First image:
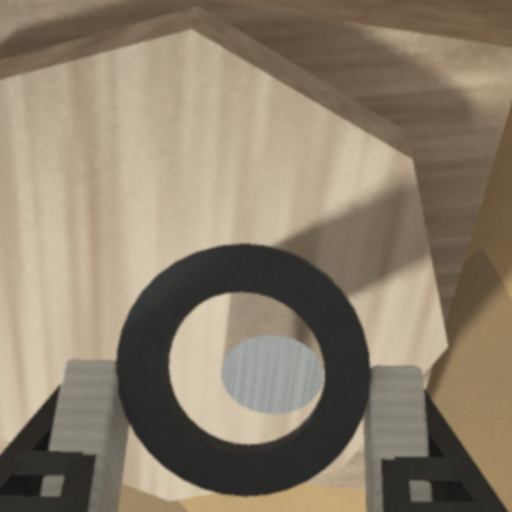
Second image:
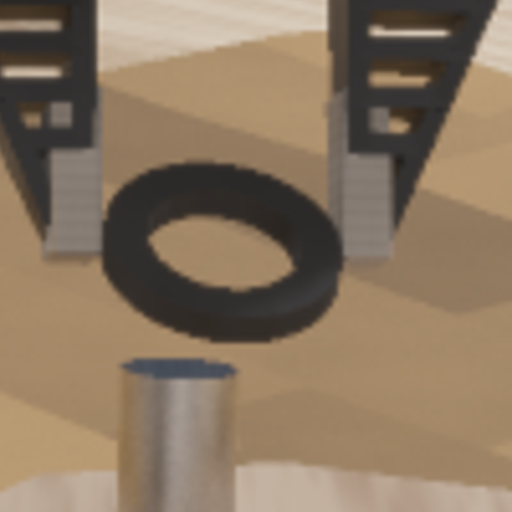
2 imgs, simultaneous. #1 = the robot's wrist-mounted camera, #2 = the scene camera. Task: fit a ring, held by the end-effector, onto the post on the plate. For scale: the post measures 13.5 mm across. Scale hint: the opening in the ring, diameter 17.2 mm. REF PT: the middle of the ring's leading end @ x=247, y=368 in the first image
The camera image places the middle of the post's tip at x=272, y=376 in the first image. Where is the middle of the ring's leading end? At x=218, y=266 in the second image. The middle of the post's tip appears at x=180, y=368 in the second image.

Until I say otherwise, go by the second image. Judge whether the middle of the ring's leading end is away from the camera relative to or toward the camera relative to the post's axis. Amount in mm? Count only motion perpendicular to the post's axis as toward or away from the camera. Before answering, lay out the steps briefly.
The second image: leading end at x=218, y=266, post at x=180, y=368
The first image: leading end at x=247, y=368, post at x=272, y=376
Let g be the gap along the axis, d the offset away from the second image's camera, and s the offset to the right in the second image
s ≈ 4.0 mm
In the second image it looks 11.4 mm out along the axis: 0.98 g + 0.19 d = 11.4
In the first image it looks -0.7 mm out along the axis: 0.64 g + 0.77 d - 0.07 s = -0.7
Solving: g = 14.0 mm, d = -12.2 mm
=> toward, 12.2 mm
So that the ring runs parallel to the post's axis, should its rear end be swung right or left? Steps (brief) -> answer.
Leading end at x=218, y=266
10 mm back along its center line: x=231, y=196
If it were straight, that would be at x=221, y=177
The difference has a component of 10.8 px right
At about 9.01 px/mm, that's 10.8 / 9.01 = 1.2 mm
Its rear end leans asin(1.2 / 10) = 7° that way, so its leading end points left
=> left
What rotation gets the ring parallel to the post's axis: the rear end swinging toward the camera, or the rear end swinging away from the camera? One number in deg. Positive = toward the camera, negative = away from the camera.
-29
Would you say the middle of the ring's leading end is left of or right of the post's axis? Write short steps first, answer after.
Leading end at x=218, y=266, post at x=180, y=368
Gap along the axis ≈ 13.9 mm
Pushed straight on, it lands at x=214, y=390
Its miss has a component of 35.3 px right
Scale that way ≈ 8.89 px/mm
Offset = 35.3 / 8.89 = 4.0 mm
=> right
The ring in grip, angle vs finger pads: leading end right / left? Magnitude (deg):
Can't tell exactly from this view: somewhere between 10° left and 23° right. A closer look or another angle would help.
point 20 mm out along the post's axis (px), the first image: x=266, y=486
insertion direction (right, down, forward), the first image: [-0.01, -0.68, 0.74]
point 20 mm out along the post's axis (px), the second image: x=185, y=193
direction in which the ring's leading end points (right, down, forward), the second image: [-0.11, 0.85, 0.51]
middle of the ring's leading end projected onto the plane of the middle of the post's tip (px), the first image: x=253, y=296
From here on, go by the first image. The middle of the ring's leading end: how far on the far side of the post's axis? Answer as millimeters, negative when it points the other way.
-12.3
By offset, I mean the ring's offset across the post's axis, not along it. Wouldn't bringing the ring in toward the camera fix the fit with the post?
No
